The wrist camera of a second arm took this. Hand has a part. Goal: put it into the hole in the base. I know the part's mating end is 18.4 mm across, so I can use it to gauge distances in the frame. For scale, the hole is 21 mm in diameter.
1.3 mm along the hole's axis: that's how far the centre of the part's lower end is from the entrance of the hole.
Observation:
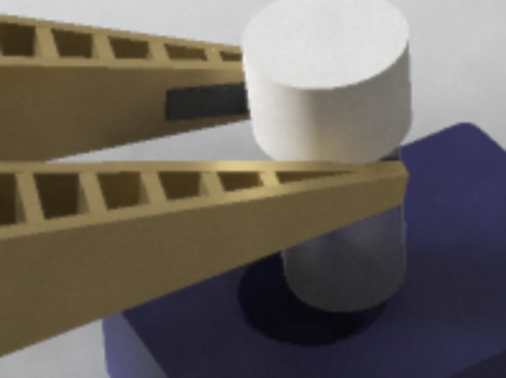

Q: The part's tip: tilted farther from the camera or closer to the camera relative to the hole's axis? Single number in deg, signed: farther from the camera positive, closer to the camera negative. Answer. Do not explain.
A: 0.9

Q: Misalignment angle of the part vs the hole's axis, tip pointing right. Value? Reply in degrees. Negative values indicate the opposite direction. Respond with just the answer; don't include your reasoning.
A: 6.4

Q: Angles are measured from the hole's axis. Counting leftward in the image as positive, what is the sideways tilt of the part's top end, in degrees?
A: 6.4°

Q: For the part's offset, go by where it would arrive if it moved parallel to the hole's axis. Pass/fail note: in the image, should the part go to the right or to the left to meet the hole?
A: To the left

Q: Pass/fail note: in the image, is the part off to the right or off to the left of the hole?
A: Off to the right

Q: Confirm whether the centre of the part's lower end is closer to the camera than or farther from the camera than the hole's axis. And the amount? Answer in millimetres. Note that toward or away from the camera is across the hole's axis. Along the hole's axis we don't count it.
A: farther, 2 mm

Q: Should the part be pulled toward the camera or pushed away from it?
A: pulled

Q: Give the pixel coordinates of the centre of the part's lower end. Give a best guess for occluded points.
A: (345, 271)

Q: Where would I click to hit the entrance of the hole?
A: (306, 285)

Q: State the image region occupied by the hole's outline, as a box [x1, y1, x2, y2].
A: [238, 238, 375, 337]

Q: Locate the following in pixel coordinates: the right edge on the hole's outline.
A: (375, 290)

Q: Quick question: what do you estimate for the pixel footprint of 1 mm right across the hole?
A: 6.6

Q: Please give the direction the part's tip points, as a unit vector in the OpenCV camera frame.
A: [0.13, 0.76, 0.64]

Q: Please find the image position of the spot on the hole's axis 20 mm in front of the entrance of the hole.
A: (310, 187)

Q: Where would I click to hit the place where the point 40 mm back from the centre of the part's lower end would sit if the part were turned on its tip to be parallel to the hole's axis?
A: (360, 60)

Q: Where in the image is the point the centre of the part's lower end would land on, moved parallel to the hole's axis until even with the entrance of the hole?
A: (345, 277)
